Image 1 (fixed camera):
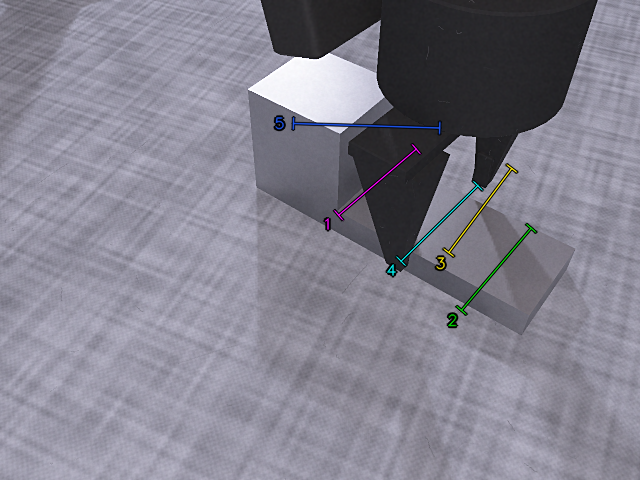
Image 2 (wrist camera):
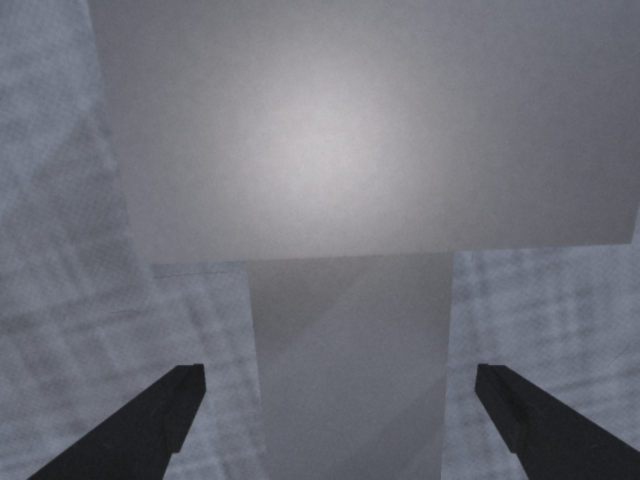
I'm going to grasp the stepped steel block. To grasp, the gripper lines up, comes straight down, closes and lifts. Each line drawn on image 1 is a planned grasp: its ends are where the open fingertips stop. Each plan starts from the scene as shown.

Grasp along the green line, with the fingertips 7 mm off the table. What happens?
It swings in the fingers, since they grip too far from its center of mass.

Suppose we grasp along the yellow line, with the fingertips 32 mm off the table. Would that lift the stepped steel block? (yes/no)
no

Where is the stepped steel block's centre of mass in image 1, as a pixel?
[362, 169]
